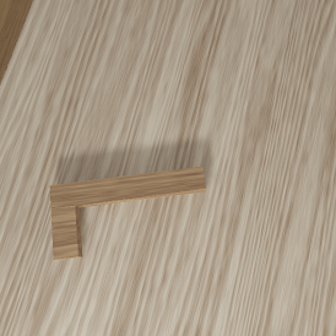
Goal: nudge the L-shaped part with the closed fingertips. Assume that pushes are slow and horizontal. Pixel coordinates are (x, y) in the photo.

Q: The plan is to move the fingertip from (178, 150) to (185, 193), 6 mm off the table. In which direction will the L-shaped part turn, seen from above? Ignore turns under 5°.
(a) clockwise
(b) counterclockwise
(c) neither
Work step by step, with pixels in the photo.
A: In the photo, it goes mostly down.
The center of mass is at (114, 199).
The push's line passes right of the center of mass.
Pushing down, right of the center of mass, turns it clockwise.
Answer: a
